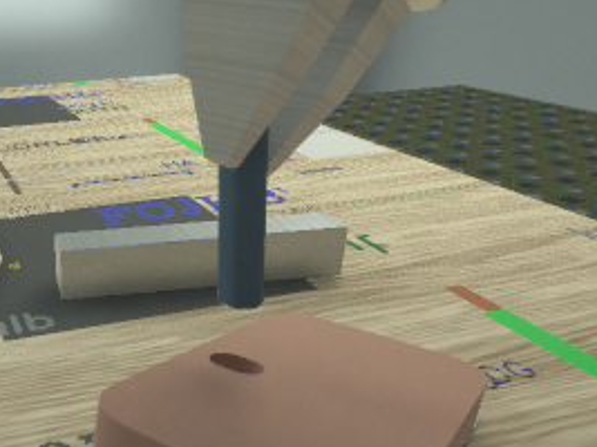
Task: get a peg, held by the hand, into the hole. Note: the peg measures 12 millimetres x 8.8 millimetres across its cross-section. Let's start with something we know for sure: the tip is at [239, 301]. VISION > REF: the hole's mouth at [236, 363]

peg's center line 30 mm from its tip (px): [242, 177]
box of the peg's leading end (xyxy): [219, 293, 260, 309]
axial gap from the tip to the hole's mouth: 15.0 mm
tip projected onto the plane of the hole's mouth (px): [228, 359]
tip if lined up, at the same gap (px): [248, 305]
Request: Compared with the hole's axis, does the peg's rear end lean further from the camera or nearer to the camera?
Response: nearer
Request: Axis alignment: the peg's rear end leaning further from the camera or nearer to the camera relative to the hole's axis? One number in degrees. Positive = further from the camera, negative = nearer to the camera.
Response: -7
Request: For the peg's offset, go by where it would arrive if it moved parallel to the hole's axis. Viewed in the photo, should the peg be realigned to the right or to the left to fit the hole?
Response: Right
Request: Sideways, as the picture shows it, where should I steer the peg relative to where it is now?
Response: Further right
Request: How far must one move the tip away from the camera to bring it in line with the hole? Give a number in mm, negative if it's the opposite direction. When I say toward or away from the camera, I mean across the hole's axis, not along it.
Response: -1.8
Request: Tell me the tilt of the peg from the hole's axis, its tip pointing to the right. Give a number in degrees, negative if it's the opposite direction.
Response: 9
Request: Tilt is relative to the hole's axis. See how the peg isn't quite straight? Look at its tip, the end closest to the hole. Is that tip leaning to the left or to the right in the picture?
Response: Right
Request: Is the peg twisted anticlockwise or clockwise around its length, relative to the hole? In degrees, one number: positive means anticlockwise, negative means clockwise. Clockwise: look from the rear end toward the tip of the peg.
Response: -29
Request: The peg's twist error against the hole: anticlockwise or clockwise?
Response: The twist error is clockwise.
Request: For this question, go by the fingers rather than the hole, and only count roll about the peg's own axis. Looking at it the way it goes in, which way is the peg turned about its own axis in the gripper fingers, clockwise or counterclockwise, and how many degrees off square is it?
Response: 30° clockwise
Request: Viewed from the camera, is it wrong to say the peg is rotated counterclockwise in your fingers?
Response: Yes
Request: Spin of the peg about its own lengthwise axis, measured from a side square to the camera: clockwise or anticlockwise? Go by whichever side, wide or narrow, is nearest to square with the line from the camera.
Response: anticlockwise
